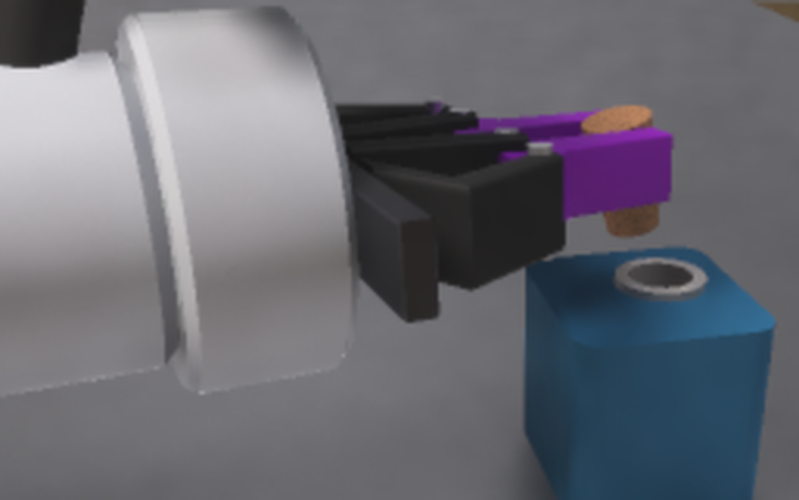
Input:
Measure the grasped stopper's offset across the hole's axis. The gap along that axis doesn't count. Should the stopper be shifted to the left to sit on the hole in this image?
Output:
No
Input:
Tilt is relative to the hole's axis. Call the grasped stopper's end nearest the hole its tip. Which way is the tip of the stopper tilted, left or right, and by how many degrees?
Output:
Right, 11 degrees
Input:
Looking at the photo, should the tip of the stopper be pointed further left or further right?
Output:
It should be pointed further left.
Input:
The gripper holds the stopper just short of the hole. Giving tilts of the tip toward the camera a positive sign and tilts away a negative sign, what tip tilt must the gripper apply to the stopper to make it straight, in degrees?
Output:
+6°
